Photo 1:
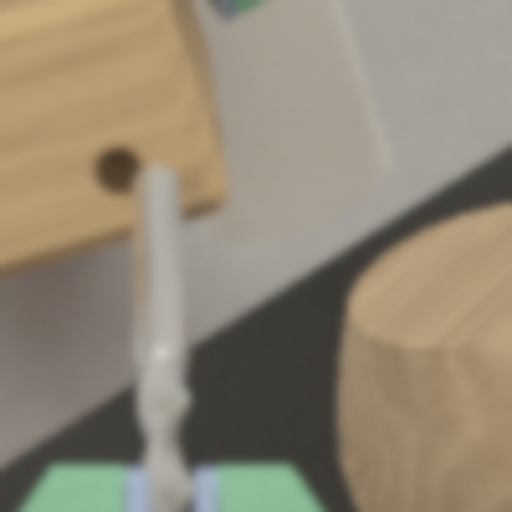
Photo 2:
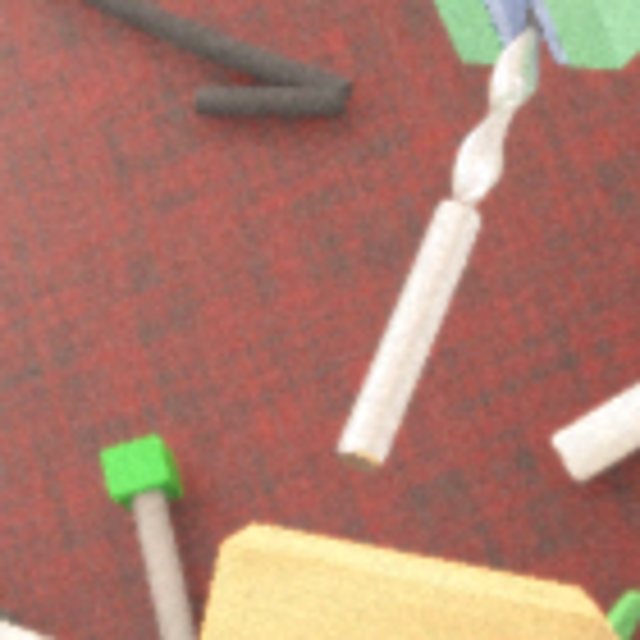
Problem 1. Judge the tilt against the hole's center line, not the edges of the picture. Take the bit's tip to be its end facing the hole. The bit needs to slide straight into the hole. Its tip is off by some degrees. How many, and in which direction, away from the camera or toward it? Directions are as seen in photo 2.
16 degrees, toward the camera.
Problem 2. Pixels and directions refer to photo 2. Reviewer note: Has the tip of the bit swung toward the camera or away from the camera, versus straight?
The tip has swung 16° toward the camera.
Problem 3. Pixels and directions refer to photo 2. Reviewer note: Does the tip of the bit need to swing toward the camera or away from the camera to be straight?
The tip needs to swing 16° away from the camera.
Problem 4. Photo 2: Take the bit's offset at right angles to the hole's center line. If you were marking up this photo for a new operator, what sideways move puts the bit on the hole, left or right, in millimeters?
Right, 3.1 mm
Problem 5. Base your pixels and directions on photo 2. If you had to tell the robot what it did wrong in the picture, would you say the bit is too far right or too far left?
I'd say it's too far left.
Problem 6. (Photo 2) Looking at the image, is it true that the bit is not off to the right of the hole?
Yes
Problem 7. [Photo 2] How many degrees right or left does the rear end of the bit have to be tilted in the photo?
9° left.
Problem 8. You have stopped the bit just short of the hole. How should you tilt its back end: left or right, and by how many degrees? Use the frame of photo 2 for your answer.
Left, 9°
